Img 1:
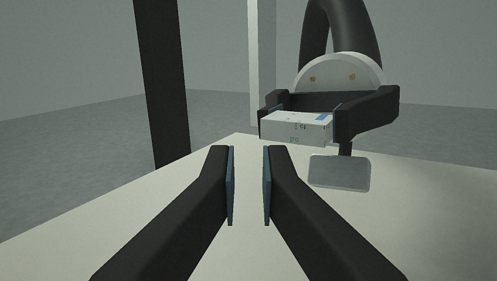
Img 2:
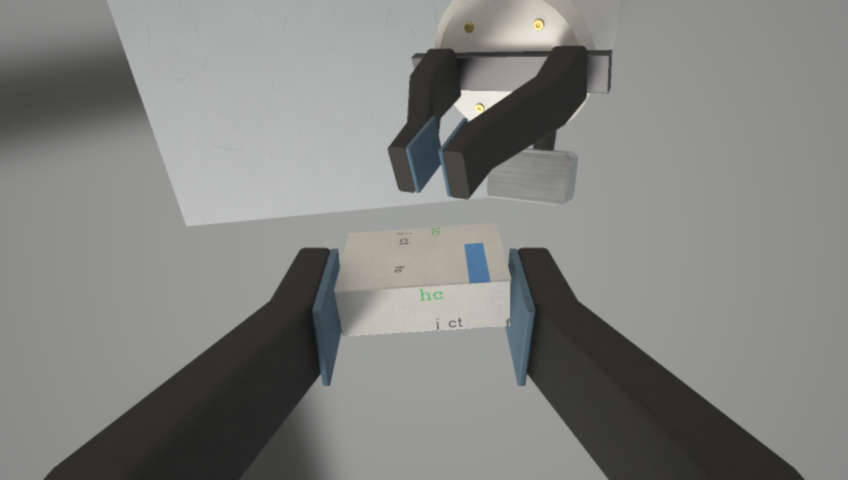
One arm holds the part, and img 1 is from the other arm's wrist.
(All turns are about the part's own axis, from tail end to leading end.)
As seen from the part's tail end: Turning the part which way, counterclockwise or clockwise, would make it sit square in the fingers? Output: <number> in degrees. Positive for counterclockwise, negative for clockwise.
-5
